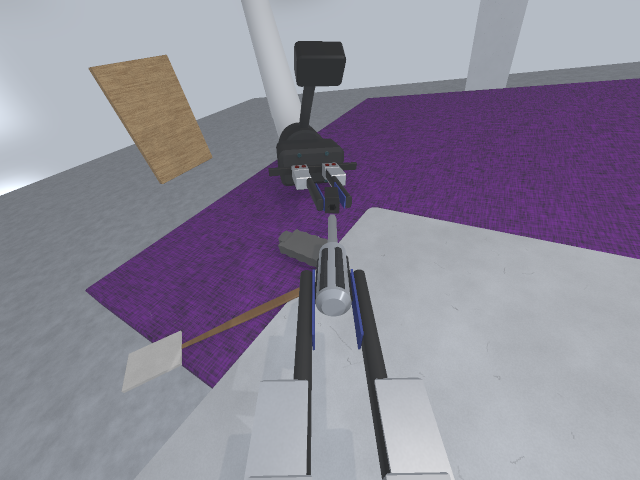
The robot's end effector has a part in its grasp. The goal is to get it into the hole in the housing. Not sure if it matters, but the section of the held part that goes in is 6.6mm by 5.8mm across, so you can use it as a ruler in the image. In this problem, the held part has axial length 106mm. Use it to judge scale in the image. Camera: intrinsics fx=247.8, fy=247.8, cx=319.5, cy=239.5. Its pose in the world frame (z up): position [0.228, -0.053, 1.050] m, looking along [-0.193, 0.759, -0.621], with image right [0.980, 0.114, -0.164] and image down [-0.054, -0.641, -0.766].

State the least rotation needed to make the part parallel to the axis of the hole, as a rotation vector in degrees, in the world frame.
[7, 1, 1]

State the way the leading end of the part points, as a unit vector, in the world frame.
[-0.11, 0.98, -0.19]

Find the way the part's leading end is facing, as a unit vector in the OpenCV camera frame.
[0.04, -0.47, 0.88]

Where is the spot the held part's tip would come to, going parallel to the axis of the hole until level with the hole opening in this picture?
[331, 206]

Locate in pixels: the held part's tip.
[332, 217]

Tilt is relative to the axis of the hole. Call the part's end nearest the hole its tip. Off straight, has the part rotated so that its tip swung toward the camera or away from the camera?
Away from the camera

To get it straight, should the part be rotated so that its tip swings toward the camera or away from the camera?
Toward the camera

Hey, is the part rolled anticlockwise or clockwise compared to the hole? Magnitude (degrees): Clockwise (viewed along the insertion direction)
Unclear from this view: somewhere between 31 deg clockwise and 5 deg anticlockwise. I'd look again from closer, or from another side.

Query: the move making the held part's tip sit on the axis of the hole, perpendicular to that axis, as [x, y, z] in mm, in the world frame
[0.6, 0.0, -1.3]

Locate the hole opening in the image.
[332, 207]

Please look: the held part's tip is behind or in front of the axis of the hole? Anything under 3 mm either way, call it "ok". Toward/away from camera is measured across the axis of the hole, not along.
ok

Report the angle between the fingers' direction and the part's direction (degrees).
10

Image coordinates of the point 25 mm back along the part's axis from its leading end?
[332, 230]

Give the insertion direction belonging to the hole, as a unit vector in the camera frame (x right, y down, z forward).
[0.00, -0.57, 0.82]

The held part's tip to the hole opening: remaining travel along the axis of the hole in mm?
19.8 mm

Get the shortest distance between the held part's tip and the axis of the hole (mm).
1.4
